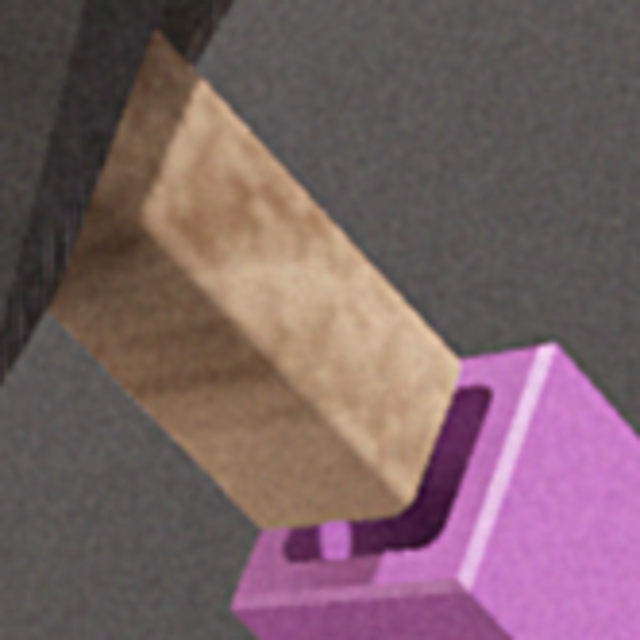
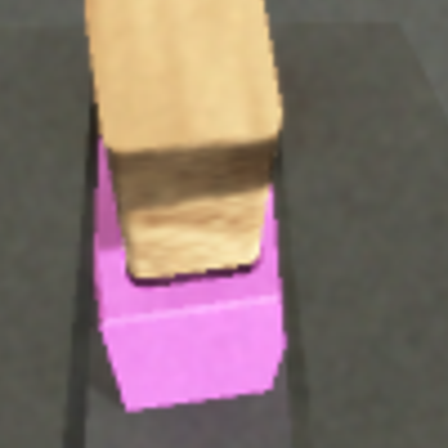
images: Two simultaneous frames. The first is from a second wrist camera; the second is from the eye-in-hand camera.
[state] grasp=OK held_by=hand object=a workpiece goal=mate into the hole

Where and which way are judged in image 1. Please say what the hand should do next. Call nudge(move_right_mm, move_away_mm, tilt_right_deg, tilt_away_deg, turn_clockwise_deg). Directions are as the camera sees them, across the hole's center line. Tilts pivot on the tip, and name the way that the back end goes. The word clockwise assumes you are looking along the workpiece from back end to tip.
nudge(0.0, 0.0, 0, 0, 0)
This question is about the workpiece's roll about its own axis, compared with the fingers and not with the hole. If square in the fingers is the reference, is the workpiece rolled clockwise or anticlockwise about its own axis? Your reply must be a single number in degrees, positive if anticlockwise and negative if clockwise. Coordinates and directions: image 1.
7
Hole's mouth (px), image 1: (385, 473)
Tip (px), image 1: (358, 444)
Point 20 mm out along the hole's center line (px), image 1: (96, 166)
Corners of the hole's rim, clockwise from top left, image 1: (339, 407), (497, 382), (437, 547), (276, 562)
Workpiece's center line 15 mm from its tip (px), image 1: (141, 215)
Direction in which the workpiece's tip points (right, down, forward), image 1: [0.66, 0.67, 0.33]
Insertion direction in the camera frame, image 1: [0.66, 0.67, 0.33]
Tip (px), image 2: (185, 207)
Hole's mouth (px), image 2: (186, 214)
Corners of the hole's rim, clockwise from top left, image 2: (110, 159), (242, 141), (262, 270), (128, 289)
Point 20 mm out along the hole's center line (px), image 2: (184, 126)
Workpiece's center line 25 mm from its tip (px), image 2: (182, 86)
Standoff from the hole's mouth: 2.0 mm
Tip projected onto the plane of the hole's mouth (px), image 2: (186, 214)
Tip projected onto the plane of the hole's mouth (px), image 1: (385, 473)
